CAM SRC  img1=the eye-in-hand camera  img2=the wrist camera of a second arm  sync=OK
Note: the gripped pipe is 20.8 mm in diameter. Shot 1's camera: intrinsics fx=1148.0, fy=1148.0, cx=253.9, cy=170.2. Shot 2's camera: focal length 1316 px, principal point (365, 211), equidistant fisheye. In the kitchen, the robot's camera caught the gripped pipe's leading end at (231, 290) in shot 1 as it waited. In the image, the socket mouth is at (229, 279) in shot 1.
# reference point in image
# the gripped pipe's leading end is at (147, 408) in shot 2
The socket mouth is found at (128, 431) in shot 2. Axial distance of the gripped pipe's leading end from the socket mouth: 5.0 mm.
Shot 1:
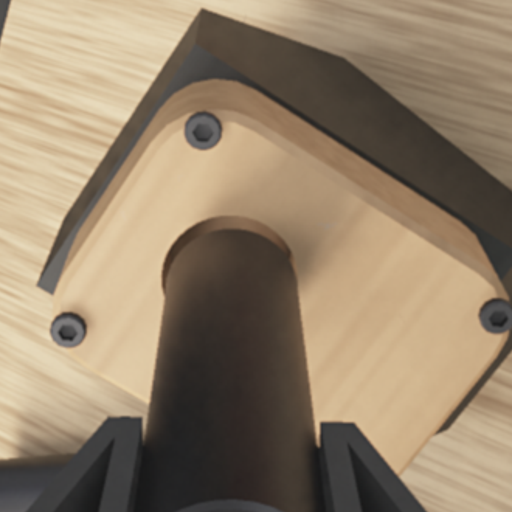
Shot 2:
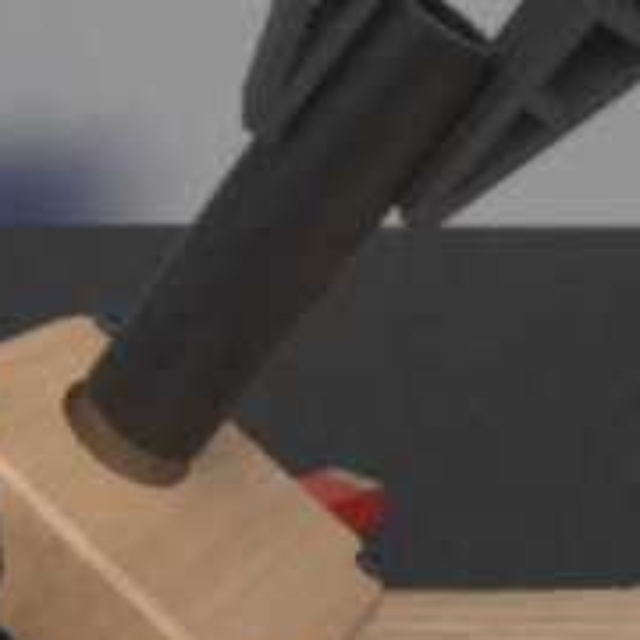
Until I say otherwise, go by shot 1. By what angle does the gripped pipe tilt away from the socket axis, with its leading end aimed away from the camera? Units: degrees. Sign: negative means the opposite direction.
0

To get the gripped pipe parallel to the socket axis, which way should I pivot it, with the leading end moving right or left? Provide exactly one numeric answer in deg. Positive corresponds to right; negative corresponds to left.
0

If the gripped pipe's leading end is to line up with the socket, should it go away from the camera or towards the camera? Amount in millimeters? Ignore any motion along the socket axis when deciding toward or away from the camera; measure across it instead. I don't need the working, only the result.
0.4 mm away

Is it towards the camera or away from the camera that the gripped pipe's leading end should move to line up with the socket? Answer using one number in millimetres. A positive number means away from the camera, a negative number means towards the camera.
0.4
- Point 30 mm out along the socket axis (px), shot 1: (228, 367)
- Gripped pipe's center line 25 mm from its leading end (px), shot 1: (231, 364)
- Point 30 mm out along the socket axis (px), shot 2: (236, 286)
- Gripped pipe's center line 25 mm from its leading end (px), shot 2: (238, 285)
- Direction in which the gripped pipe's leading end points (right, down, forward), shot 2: [-0.58, 0.75, 0.32]
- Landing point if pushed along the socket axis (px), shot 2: (130, 431)
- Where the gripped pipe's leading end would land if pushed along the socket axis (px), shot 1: (231, 277)
